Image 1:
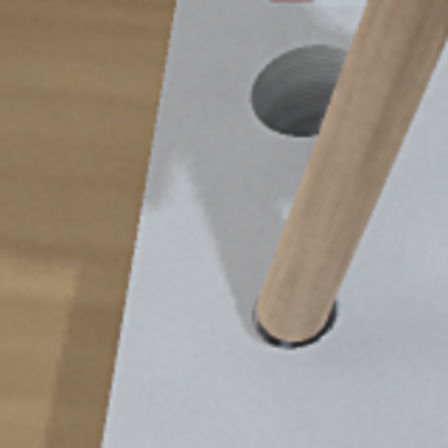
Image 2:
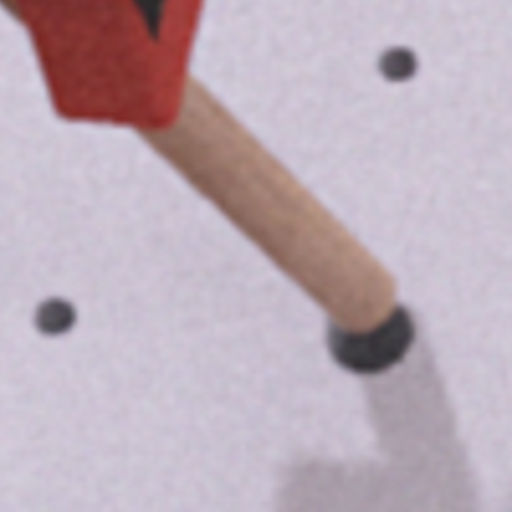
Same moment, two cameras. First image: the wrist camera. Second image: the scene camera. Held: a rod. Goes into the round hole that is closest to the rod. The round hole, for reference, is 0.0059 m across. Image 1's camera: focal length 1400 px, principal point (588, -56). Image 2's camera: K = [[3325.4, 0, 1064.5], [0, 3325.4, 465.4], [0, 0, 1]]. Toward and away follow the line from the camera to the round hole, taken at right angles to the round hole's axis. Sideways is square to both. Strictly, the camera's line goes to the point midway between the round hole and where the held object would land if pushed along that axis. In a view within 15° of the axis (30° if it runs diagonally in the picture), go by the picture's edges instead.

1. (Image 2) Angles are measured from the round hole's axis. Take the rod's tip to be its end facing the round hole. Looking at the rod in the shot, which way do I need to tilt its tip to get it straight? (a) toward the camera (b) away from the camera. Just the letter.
b

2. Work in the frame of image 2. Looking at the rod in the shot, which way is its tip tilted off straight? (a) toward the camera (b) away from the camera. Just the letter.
a

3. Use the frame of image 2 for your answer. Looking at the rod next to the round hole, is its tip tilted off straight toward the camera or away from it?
Its tip is tilted off toward the camera.

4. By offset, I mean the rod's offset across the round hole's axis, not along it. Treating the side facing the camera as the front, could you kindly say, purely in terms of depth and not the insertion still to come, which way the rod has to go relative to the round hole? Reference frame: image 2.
Toward the front

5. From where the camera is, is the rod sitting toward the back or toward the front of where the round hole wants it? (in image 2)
back

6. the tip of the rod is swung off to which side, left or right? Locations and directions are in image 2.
right

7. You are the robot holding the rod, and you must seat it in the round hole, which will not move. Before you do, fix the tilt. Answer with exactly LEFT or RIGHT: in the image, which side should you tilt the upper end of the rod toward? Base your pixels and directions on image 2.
RIGHT

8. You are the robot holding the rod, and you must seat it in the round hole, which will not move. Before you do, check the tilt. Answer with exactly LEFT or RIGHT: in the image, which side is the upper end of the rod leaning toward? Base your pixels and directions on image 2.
LEFT
